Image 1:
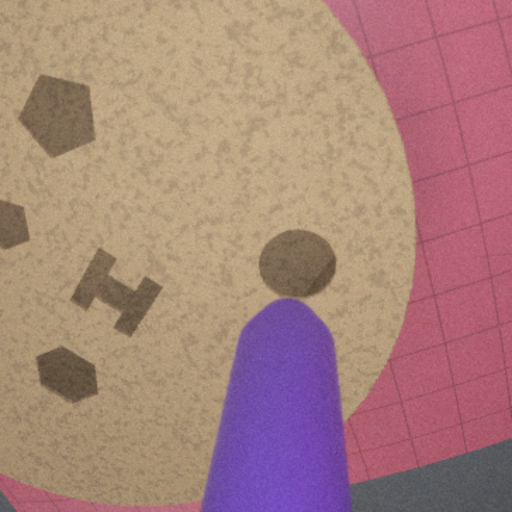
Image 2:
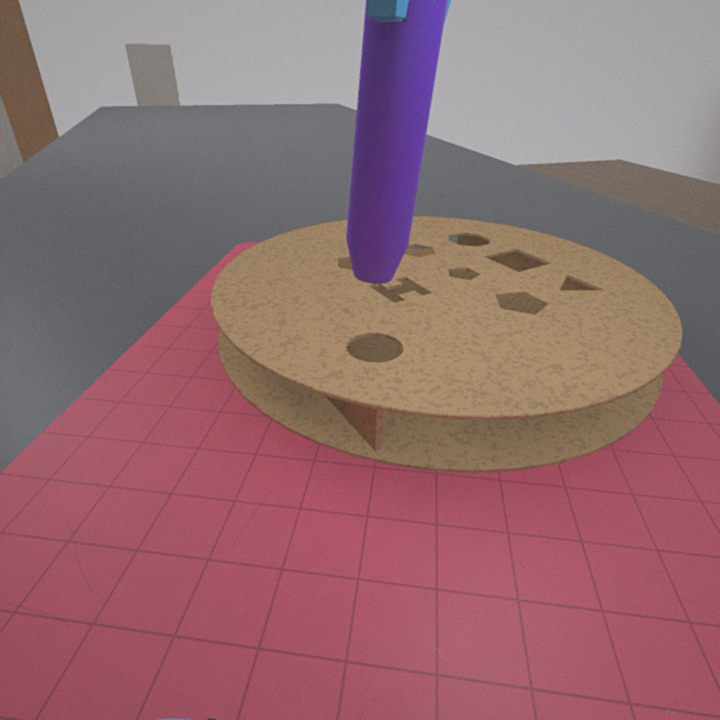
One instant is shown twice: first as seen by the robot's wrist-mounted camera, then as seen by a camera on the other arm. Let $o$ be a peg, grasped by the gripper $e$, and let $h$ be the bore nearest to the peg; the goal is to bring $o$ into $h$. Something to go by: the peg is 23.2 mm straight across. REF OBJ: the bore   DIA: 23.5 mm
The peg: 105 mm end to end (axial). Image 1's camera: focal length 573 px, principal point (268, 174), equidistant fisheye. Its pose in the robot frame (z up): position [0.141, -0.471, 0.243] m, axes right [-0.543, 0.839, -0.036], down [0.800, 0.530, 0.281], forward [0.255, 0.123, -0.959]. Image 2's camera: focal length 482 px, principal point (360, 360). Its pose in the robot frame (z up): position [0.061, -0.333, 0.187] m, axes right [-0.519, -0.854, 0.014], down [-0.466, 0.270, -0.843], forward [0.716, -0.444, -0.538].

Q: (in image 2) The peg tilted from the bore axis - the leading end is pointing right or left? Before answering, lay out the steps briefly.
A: Leading end at (373, 275)
50 mm back along its center line: (390, 133)
If it were straight, that would be at (377, 132)
The difference has a component of 13.0 px right
At about 3.06 px/mm, that's 13.0 / 3.06 = 4.2 mm
Its tail end leans asin(4.2 / 50) = 5° that way, so its leading end points left
=> Left
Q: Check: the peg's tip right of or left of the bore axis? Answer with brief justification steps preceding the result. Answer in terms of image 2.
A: Leading end at (373, 275), bore at (374, 347)
Gap along the axis ≈ 29.7 mm
Pushed straight in, it lands at (371, 342)
Its miss has a component of 3.9 px left
Scale that way ≈ 2.42 px/mm
Offset = 3.9 / 2.42 = 1.6 mm
=> Left
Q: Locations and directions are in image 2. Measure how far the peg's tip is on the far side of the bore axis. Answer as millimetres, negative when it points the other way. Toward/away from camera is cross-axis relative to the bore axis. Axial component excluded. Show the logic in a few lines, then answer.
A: Image 2: leading end at (373, 275), bore at (374, 347)
Image 1: leading end at (287, 324), bore at (297, 265)
Let g be the gap along the axis, d the offset away from image 2's camera, and s the offset to the right in image 2
s ≈ -1.6 mm
In image 2 it looks 27.4 mm out along the axis: 0.86 g + 0.51 d = 27.4
In image 1 it looks -3.0 mm across the axis (right is positive): -0.93 d - 0.36 s = -3.0
Solving: g = 29.6 mm, d = 3.8 mm
=> +3.8
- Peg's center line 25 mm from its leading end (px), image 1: (284, 374)
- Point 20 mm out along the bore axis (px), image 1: (298, 296)
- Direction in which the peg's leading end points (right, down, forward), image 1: [0.05, -0.20, 0.98]
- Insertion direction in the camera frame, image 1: [0.04, -0.28, 0.96]
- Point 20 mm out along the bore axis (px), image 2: (376, 302)
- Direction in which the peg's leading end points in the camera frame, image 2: [-0.10, 0.83, 0.55]
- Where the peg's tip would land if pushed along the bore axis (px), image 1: (287, 274)
